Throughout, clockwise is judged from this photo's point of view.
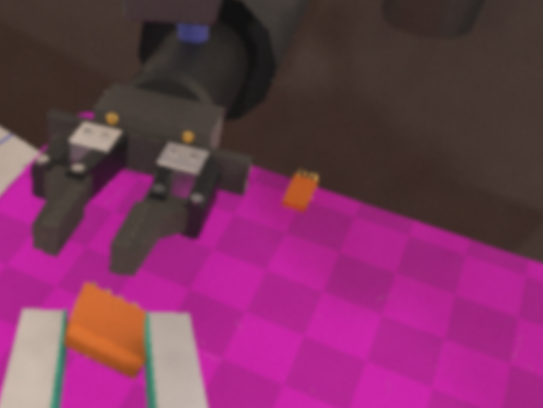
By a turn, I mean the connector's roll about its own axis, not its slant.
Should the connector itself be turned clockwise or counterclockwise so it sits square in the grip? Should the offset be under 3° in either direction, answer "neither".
counterclockwise
